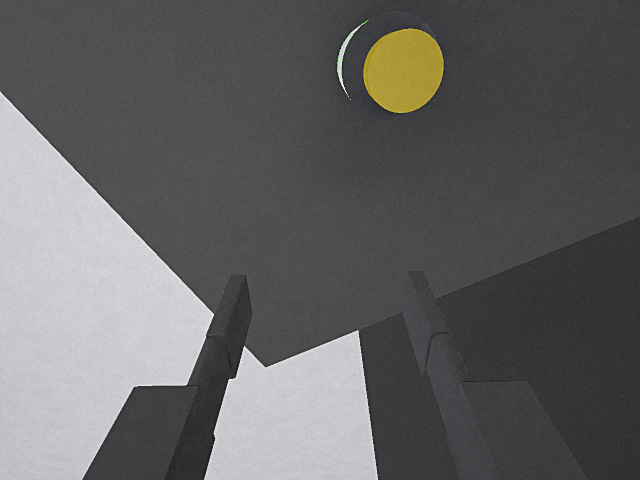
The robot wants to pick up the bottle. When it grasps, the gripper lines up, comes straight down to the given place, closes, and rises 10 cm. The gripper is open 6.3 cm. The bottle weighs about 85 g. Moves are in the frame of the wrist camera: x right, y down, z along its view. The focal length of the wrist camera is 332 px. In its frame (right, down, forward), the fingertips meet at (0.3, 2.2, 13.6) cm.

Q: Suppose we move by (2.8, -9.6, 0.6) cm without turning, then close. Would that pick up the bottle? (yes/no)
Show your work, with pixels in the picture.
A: Open fingertips: (318, 69) and (466, 65)
Their height above the table: 7.5 cm
Way in: clear.
The fingers overlap it by 2.2 cm from their tips.
Width at the pads: 3.3 cm
Once gripped, the pads press on it about 30° from head-on.
Weight: about 85 g
Center of mass: (382, 67), 0.1 cm horizontally from the middle of where it's gripped
The pads can hold that.
Answer: yes

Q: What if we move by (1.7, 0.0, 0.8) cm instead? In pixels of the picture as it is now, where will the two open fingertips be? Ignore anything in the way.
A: (292, 291) and (438, 288)

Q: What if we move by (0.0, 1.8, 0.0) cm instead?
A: (249, 338) and (403, 336)

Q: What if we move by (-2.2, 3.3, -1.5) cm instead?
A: (181, 390) and (353, 388)

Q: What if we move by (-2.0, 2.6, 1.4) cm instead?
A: (213, 347) and (352, 345)
